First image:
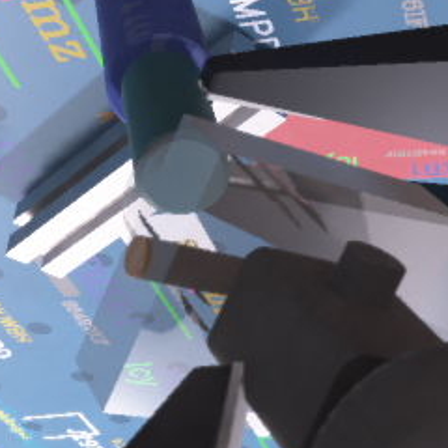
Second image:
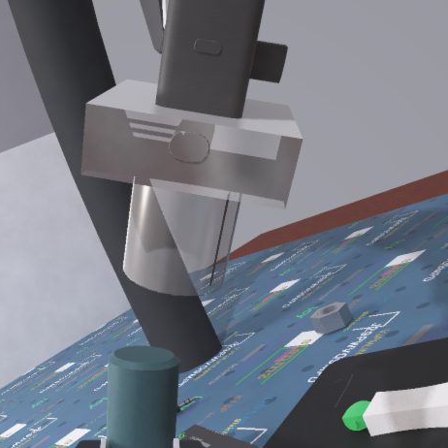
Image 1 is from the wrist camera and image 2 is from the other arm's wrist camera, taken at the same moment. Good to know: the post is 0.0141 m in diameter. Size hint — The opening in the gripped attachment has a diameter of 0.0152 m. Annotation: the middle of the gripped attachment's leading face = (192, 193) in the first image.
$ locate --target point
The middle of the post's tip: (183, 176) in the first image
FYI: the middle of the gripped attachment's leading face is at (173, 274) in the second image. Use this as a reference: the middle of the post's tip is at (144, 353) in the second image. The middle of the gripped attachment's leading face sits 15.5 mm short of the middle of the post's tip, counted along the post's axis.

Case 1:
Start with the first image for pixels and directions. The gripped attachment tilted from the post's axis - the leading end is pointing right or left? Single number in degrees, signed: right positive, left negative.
-15
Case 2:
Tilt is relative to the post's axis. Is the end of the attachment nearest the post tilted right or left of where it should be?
left
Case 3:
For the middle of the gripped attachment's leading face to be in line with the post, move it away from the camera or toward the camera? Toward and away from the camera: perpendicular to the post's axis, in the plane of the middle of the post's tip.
Away
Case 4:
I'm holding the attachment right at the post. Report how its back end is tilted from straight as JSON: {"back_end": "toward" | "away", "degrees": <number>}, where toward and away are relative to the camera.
{"back_end": "away", "degrees": 2}
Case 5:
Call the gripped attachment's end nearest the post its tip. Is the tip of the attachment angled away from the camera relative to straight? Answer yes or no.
no
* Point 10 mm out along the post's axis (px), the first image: (191, 209)
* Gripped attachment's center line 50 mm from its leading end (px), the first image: (379, 408)
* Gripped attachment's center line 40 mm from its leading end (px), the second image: (211, 43)
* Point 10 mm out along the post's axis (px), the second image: (145, 303)
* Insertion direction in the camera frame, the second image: [-0.04, 0.96, 0.28]
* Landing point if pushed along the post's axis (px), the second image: (169, 351)
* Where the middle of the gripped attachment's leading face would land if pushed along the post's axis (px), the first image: (180, 143)
